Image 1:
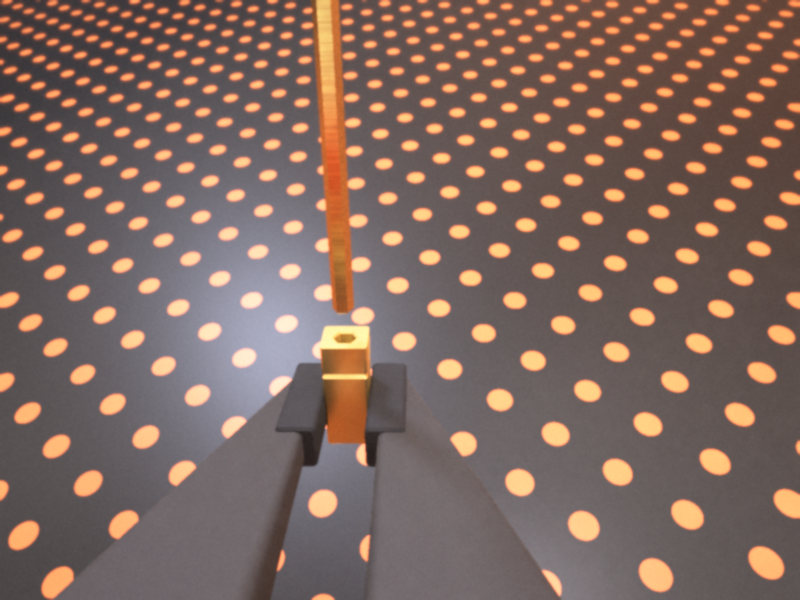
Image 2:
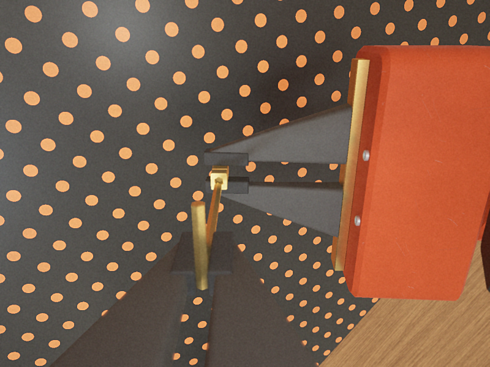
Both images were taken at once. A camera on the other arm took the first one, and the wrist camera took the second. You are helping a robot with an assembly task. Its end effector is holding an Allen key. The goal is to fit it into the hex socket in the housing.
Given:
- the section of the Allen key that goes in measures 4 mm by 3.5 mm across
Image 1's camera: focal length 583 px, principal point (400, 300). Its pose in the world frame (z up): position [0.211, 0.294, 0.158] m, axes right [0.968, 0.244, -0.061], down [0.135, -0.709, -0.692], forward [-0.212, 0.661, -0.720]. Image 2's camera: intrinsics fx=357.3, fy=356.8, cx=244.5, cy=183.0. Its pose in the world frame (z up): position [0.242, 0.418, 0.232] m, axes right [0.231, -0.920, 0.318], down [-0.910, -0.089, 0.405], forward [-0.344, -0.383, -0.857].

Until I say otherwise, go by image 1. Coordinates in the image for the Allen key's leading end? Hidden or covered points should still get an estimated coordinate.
(343, 309)
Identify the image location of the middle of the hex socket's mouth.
(345, 337)
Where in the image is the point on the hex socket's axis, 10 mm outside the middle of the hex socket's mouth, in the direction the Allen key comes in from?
(342, 290)
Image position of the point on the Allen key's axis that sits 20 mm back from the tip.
(337, 207)
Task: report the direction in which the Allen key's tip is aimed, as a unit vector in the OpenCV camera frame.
[0.01, 0.88, 0.47]
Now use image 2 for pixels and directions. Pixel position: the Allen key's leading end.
(218, 186)
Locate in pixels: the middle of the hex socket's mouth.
(218, 181)
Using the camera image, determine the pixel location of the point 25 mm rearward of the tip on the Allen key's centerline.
(214, 209)
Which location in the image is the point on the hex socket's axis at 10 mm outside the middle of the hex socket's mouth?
(217, 189)
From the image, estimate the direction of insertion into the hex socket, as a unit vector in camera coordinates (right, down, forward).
[0.00, -0.38, 0.92]
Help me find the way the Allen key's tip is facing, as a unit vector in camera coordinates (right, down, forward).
[0.00, -0.38, 0.92]
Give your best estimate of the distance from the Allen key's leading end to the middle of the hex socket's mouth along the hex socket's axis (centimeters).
0.6
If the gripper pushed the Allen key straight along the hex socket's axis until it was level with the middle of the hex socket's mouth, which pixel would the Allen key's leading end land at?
(218, 181)
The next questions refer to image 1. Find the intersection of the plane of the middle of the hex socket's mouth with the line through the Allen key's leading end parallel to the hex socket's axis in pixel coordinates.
(345, 337)
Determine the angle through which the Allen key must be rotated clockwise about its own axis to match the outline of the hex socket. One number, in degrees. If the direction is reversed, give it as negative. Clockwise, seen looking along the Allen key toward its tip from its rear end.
0
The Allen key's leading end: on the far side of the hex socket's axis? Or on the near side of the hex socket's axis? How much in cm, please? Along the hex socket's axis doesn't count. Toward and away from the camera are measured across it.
0.0 cm
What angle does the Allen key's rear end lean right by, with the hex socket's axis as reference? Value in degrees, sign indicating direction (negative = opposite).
0
